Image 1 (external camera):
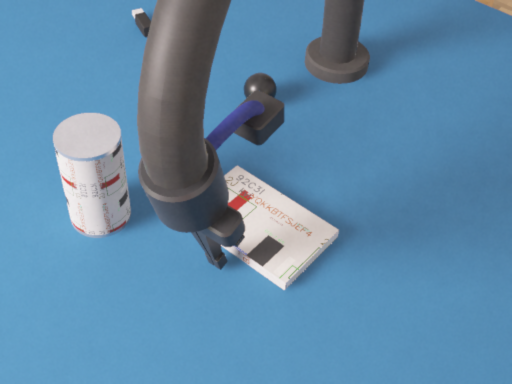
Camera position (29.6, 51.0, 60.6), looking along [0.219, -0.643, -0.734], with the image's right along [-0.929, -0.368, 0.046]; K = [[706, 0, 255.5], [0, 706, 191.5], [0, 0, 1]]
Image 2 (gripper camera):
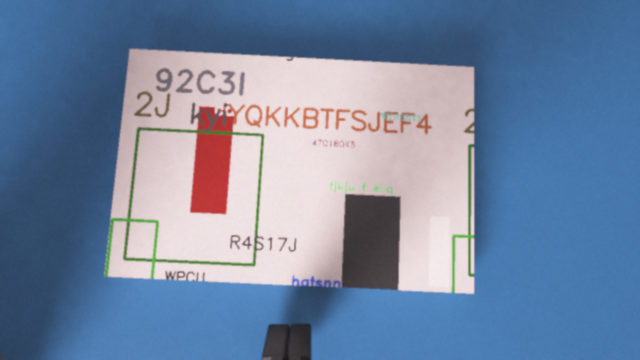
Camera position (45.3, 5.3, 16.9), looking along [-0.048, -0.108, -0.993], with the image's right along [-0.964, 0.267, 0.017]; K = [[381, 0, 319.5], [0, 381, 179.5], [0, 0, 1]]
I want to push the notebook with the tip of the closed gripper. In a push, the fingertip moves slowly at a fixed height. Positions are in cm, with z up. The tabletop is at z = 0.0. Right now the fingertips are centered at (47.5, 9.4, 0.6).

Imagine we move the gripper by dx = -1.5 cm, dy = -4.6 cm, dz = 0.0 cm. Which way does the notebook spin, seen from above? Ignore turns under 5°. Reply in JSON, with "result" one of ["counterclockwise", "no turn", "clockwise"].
{"result": "no turn"}

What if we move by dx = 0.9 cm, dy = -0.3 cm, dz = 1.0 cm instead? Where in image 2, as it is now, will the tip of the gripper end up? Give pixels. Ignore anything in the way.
(262, 344)
